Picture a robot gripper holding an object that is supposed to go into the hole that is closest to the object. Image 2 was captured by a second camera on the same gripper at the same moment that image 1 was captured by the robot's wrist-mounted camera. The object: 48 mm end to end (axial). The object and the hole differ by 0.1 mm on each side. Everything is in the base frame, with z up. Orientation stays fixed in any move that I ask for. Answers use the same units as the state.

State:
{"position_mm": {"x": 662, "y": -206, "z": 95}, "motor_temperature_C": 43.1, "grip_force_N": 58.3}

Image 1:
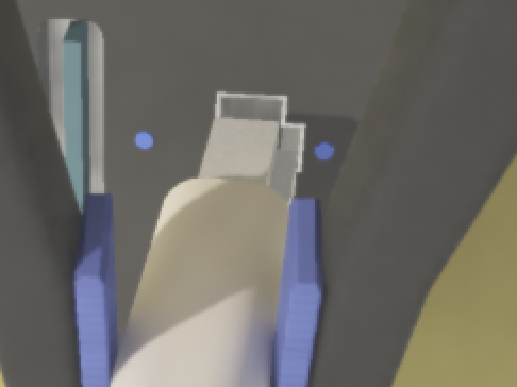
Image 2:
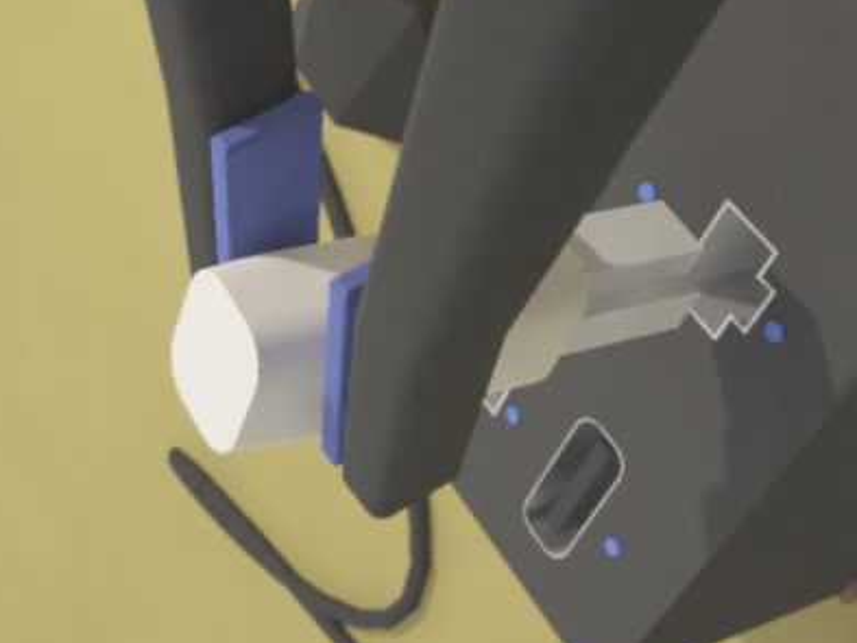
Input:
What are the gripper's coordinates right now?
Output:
{"x": 662, "y": -206, "z": 95}
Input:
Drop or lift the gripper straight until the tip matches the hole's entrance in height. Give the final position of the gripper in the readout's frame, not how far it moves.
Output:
{"x": 662, "y": -206, "z": 84}
